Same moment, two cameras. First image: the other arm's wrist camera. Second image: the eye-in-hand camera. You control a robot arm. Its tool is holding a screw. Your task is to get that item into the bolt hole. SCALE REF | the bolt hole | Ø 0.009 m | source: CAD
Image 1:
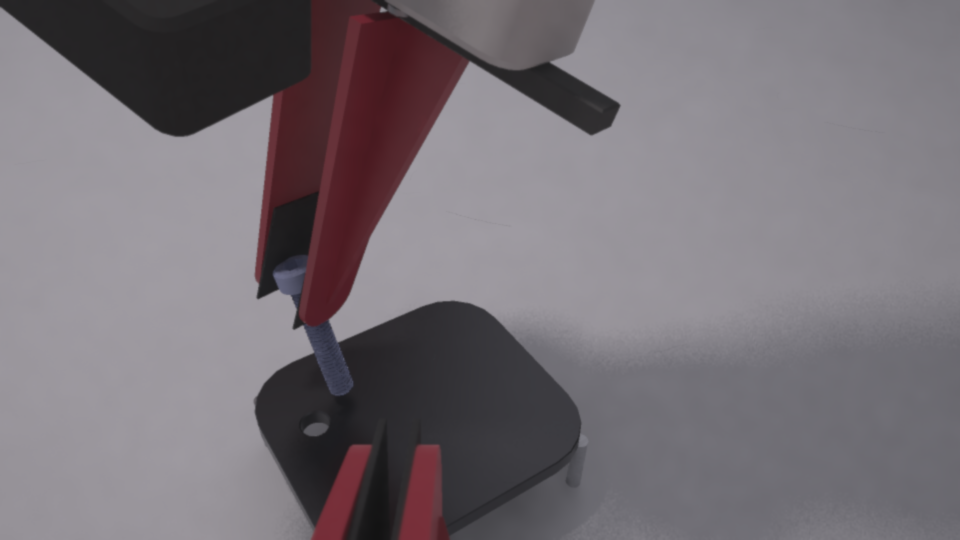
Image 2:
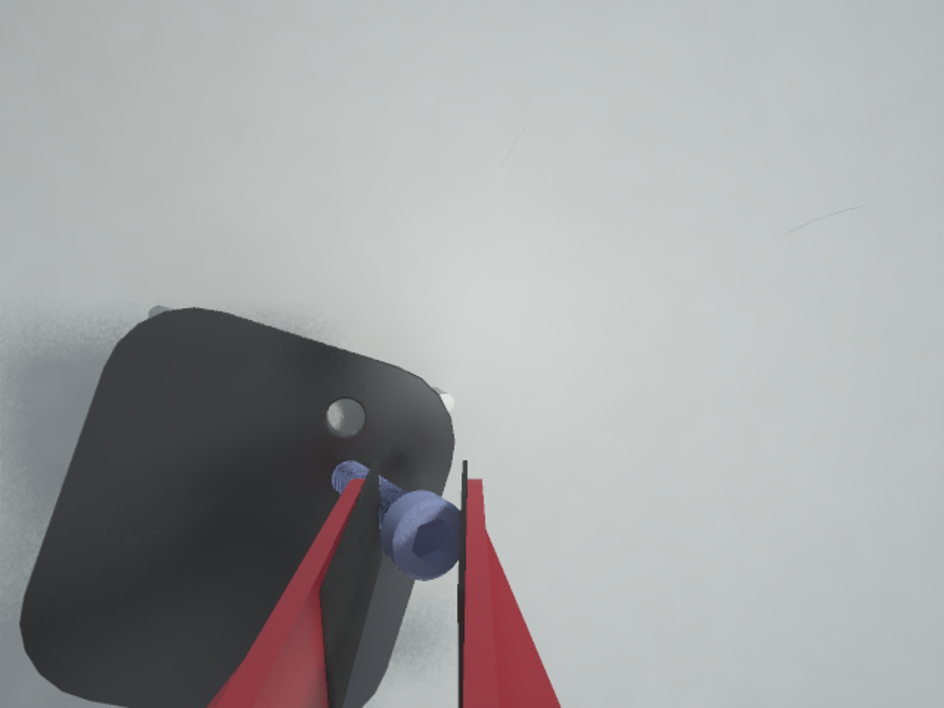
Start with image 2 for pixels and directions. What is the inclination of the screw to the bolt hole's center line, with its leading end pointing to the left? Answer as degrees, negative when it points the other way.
+18
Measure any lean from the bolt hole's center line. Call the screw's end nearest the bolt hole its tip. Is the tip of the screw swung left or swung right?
It's swung left.
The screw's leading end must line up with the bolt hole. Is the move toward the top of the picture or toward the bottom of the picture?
Up
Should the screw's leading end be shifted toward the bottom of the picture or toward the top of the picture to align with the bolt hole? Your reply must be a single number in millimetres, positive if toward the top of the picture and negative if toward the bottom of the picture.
+13.1
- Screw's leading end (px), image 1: [342, 387]
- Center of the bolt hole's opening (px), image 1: [314, 423]
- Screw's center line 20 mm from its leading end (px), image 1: [322, 338]
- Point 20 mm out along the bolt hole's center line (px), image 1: [307, 381]
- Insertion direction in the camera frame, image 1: [-0.02, 0.76, 0.65]
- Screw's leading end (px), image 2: [348, 477]
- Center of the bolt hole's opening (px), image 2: [345, 417]
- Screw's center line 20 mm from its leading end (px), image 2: [376, 498]
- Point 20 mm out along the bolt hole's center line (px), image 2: [340, 431]
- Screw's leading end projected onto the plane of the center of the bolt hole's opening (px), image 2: [349, 472]
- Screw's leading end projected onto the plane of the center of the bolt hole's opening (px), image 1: [343, 396]
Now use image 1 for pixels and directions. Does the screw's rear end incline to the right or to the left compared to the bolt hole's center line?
Left
